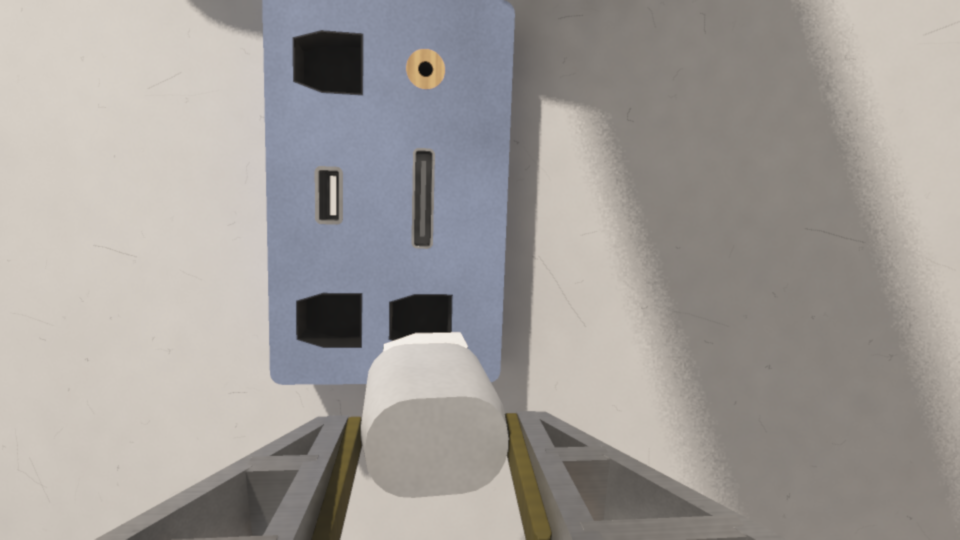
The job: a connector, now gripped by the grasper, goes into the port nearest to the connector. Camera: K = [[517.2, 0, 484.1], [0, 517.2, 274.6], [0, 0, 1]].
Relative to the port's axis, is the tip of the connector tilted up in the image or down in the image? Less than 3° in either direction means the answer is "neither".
neither
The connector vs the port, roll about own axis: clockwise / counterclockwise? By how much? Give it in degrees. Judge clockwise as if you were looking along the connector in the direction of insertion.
1° counterclockwise
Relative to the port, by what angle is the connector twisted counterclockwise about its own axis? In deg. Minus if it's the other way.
1
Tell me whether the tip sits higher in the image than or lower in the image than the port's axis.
Lower
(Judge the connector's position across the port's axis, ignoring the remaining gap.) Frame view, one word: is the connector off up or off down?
down
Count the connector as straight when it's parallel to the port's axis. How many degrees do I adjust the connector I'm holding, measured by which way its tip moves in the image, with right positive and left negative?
3°
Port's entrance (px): (420, 321)
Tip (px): (422, 364)
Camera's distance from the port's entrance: 13.7 cm
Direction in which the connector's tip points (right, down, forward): [-0.18, -0.14, 0.97]
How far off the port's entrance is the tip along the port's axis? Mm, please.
Hard to tell when looking along the axis: probably 27 to 42 mm. A look from the side would settle it.
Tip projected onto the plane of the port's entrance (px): (420, 324)
